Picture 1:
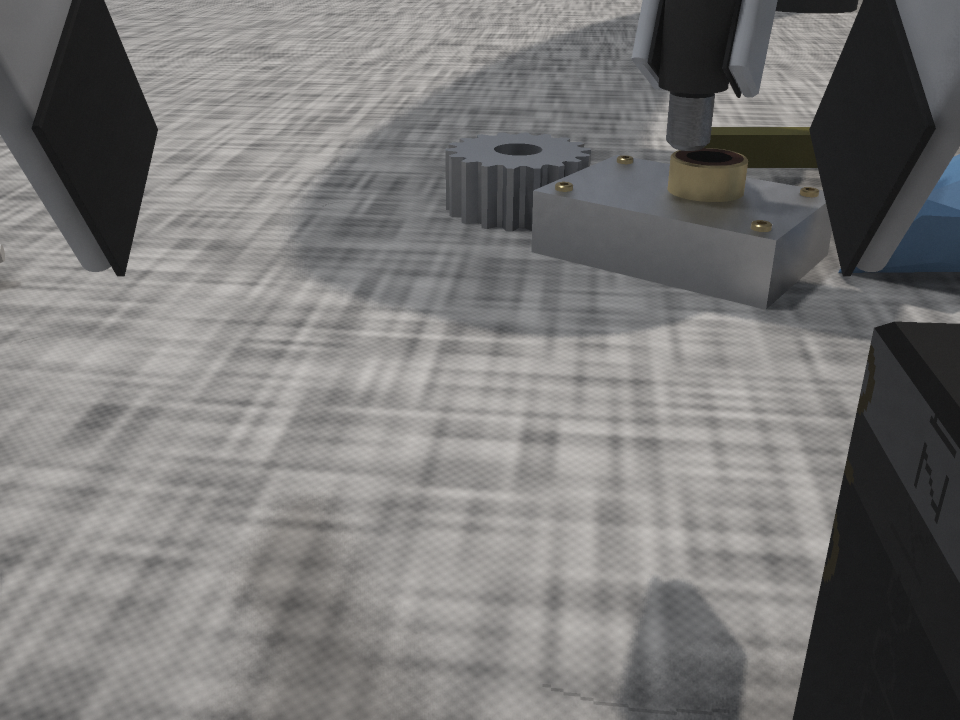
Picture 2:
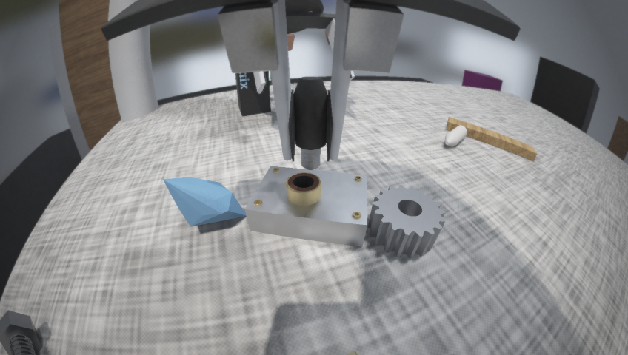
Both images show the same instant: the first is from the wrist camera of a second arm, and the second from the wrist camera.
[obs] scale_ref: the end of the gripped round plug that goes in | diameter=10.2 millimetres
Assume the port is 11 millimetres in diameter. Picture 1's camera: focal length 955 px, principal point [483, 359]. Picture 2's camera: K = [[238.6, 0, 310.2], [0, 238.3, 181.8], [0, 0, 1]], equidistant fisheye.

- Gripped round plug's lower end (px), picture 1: [687, 146]
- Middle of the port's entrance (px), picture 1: [709, 156]
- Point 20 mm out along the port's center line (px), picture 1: [718, 72]
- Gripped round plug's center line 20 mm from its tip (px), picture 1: [695, 59]
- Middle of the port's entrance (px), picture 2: [303, 181]
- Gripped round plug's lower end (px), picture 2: [310, 166]
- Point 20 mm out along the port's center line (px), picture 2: [302, 147]
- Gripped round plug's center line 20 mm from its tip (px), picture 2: [310, 132]
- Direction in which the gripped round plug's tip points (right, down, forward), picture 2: [0.00, 0.83, 0.56]
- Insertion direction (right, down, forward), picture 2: [0.00, 0.82, 0.58]
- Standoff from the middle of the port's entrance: 3.9 mm
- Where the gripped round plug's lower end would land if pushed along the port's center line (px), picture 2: [310, 172]
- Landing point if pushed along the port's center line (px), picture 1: [685, 163]

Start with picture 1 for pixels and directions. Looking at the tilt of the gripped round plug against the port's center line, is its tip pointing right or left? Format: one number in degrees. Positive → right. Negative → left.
0

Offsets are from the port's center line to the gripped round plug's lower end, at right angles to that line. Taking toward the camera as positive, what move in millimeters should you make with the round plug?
-7.6 mm

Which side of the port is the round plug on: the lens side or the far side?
the lens side
